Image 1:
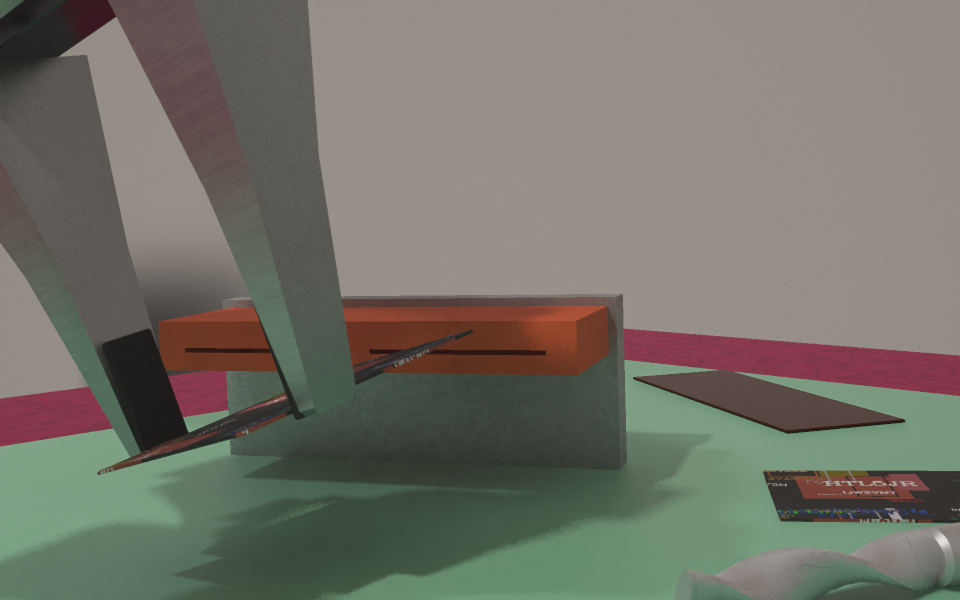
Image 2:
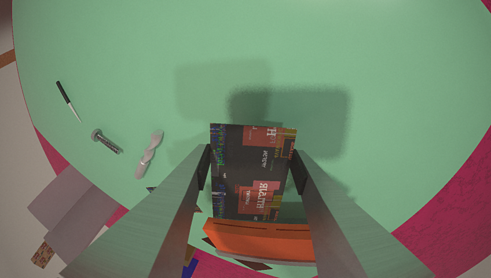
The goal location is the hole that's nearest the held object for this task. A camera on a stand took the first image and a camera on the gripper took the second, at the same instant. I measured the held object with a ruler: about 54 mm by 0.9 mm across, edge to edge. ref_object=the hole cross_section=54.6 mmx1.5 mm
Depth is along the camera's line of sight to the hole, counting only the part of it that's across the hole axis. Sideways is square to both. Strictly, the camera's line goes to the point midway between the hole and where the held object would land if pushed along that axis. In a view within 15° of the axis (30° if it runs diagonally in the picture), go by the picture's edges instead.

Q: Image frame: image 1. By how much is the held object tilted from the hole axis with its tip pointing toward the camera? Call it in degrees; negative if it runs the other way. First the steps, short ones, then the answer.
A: If it were straight, the held object would be seen about 23° from end-on
It's seen about 42° from end-on
Its tail end leans 42 - 23 = 19° away from the camera, so its tip points toward the camera
Final answer: 19
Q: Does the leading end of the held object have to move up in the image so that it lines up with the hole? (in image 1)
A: No
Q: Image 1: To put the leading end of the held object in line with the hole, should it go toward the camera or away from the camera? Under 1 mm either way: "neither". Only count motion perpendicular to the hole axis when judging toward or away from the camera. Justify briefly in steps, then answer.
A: Image 1: tip at [401, 352], hole at [455, 352]
Image 2: tip at [244, 220], hole at [238, 226]
Let g be the gap along the axis, d the offset away from image 1's camera, and s the offset downward in image 1
s ≈ -5.6 mm
In image 1 it looks 14.2 mm out along the axis: 0.35 g + 0.94 d + 0.02 s = 14.2
In image 2 it looks 2.5 mm out along the axis: 0.62 g - 0.26 d + 0.74 s = 2.5
Solving: g = 14.8 mm, d = 9.7 mm
Final answer: Toward
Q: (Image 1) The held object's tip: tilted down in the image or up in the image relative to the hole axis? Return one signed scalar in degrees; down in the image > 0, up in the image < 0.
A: -2
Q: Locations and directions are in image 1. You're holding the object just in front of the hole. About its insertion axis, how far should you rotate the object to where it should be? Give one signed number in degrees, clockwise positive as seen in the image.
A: +17°
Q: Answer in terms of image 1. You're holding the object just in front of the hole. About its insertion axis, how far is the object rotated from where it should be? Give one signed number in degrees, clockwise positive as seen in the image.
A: -17°
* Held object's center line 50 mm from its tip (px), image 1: [277, 406]
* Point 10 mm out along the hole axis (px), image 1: [444, 357]
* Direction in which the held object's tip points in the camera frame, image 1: [0.56, -0.23, 0.80]
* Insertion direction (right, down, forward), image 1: [0.30, -0.09, 0.95]
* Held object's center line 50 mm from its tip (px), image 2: [249, 173]
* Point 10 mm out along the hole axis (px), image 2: [235, 220]
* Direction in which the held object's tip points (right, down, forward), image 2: [-0.07, 0.89, 0.44]
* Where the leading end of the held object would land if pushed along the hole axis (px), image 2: [249, 229]
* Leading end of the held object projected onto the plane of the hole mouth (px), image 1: [419, 345]
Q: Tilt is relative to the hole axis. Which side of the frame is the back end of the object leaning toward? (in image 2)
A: Right
